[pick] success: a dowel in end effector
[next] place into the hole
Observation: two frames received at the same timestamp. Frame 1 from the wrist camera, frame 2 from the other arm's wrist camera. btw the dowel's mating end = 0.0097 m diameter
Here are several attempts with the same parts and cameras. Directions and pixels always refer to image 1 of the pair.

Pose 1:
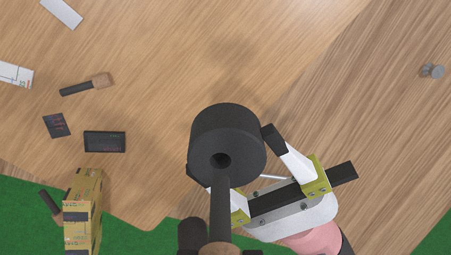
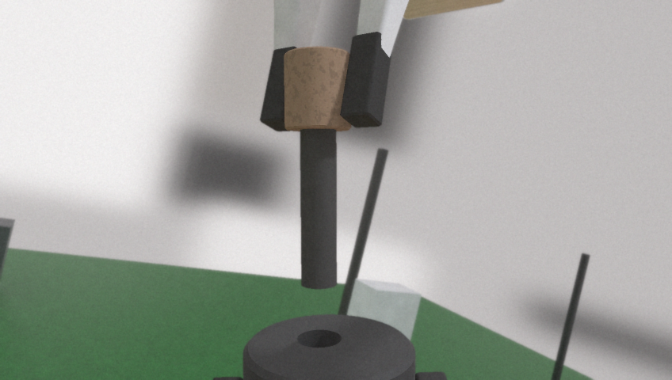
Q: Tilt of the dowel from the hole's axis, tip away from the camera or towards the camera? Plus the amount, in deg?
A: 0.0°

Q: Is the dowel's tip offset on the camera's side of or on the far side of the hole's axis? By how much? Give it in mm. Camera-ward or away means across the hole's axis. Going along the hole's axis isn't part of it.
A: 0.0 mm

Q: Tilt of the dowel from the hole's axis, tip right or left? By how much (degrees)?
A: 0.0°

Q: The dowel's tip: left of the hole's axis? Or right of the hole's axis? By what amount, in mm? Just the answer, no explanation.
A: 0.0 mm

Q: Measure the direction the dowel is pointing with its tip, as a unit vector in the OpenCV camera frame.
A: [0.00, -0.57, 0.82]

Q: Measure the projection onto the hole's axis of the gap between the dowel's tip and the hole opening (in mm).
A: 14.9 mm

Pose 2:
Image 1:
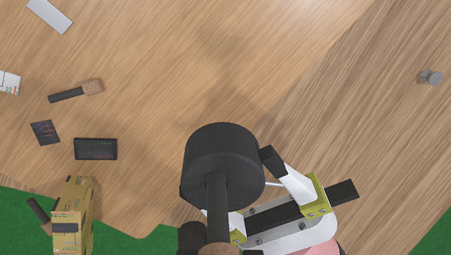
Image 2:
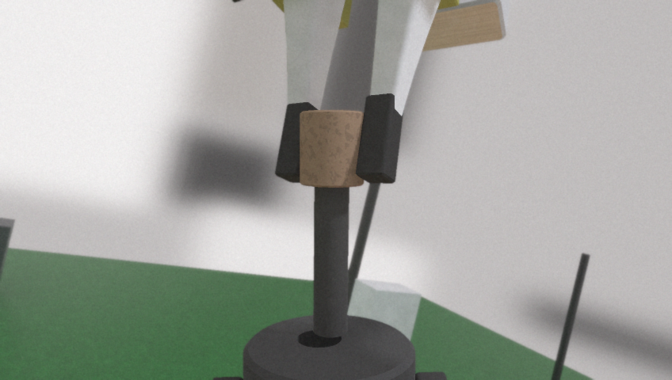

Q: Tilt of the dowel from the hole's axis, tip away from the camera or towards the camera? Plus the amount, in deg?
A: Towards, 1.3°

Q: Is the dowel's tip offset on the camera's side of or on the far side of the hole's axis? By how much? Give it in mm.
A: Camera's side, 5.6 mm

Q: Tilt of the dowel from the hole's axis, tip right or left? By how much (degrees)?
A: Left, 1.8°

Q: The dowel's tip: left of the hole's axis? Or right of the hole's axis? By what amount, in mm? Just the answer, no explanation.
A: 0.0 mm

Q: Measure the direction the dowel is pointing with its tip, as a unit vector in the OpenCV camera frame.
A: [-0.05, -0.59, 0.80]

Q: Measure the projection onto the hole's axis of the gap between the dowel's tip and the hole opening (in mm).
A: 0.3 mm

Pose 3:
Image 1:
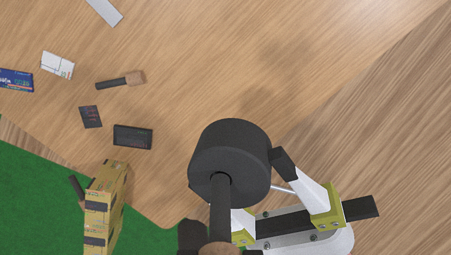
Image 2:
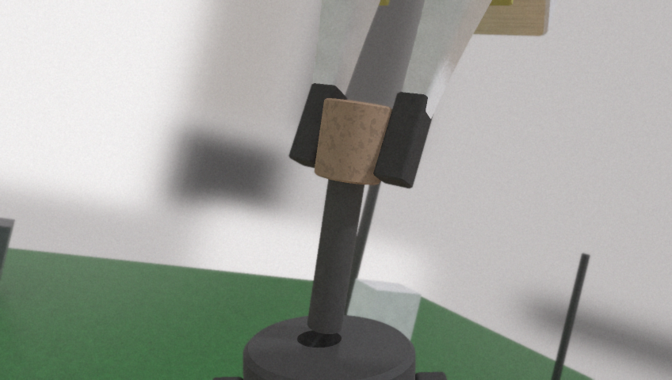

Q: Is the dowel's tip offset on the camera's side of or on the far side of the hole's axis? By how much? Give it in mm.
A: Camera's side, 2.4 mm

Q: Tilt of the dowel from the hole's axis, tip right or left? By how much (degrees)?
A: Left, 10.0°

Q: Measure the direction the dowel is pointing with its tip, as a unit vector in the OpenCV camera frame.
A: [0.00, -0.57, 0.82]

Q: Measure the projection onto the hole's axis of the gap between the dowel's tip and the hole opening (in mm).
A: 2.8 mm
